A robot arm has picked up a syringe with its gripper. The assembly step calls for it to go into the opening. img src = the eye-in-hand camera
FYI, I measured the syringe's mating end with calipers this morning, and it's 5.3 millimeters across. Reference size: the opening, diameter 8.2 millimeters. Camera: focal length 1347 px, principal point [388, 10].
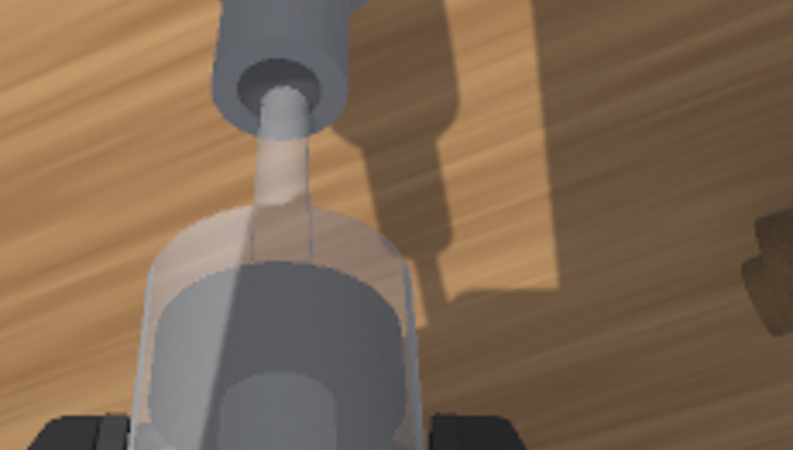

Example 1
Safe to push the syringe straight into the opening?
No. Tilt the syringe's rear end 2 deg left, pivoting on its tip. Then push it straight in.
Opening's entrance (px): [279, 90]
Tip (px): [284, 103]
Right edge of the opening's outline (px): [321, 93]
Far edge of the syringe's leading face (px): [283, 118]
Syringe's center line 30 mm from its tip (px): [278, 365]
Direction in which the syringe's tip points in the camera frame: [-0.05, -0.63, 0.77]
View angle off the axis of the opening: 42 deg
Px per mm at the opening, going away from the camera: 7.7
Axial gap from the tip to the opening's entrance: 1.8 mm
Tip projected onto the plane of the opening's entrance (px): [285, 90]
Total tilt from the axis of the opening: 2 deg
